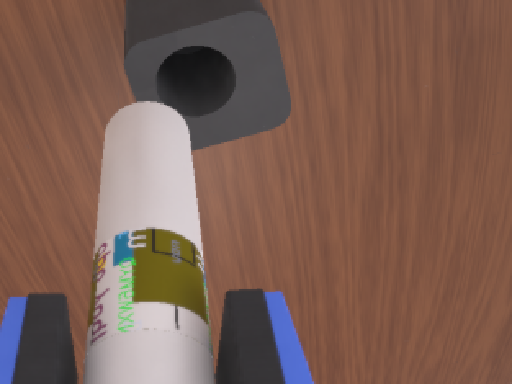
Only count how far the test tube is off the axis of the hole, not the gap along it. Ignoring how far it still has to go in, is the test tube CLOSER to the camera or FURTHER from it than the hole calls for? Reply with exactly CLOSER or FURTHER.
FURTHER
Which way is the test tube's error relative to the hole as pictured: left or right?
Left
